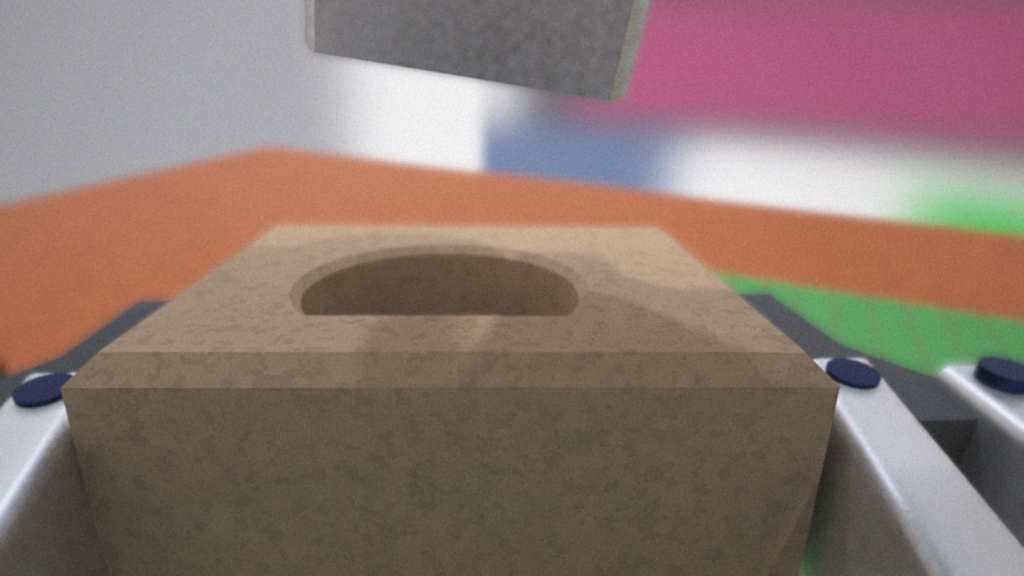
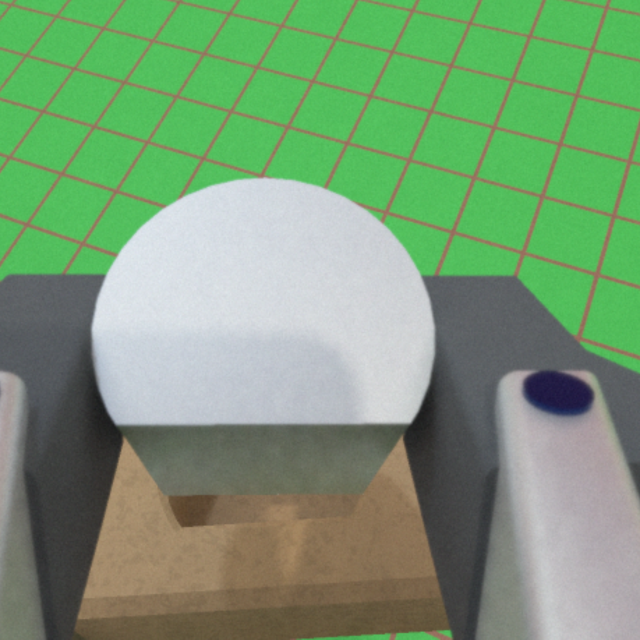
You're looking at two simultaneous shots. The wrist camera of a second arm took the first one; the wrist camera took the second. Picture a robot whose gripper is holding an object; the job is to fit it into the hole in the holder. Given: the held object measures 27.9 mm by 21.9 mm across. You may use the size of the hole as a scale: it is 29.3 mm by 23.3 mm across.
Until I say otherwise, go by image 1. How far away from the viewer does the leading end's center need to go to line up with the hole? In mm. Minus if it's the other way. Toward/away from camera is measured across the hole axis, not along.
+5
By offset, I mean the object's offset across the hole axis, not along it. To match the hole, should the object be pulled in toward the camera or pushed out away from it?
Pushed out
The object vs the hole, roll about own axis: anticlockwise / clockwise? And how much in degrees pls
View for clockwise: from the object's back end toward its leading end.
Clockwise, 1°
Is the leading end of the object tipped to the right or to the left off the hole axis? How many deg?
Left, 7°
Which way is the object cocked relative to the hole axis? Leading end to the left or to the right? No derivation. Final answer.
Left
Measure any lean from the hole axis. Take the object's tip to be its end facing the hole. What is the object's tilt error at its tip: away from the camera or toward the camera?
The tip is off by 12° away from the camera.
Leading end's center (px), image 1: [470, 59]
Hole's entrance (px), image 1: [442, 282]
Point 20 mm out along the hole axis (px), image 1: [438, 86]
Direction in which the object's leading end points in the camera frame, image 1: [-0.15, 0.85, 0.50]
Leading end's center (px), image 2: [264, 425]
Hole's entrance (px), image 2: [263, 459]
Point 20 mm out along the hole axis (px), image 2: [241, 397]
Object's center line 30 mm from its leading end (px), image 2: [264, 345]
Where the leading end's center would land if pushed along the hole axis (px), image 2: [286, 491]
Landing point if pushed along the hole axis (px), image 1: [471, 298]
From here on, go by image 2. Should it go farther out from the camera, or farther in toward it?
Farther out from the camera, 6 mm.
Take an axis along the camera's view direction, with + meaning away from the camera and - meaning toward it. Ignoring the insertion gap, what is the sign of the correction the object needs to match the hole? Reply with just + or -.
+
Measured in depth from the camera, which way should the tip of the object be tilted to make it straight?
Toward the camera
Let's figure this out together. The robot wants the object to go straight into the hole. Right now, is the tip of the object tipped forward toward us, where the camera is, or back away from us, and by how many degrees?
Back away from us, 13 degrees.
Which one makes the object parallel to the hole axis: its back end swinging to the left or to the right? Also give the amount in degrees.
Left, 4°
